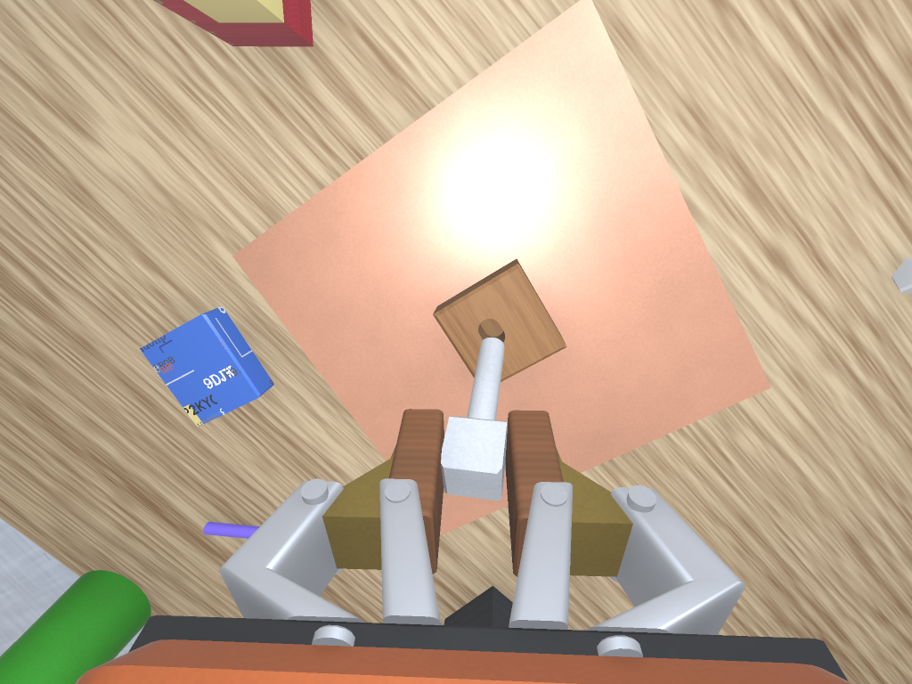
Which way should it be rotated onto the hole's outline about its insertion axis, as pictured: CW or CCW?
CCW
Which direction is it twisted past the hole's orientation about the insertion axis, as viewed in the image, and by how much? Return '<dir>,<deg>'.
clockwise,32
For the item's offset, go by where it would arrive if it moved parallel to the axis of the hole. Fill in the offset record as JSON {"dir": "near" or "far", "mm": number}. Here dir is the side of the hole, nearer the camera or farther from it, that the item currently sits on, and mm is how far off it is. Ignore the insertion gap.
{"dir": "far", "mm": 1.3}
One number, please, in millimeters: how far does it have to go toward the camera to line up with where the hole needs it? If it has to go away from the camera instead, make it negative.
+1.3 mm
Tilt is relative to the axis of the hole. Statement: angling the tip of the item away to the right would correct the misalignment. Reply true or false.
false
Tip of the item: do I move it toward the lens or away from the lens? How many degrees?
Away from the lens, 24°
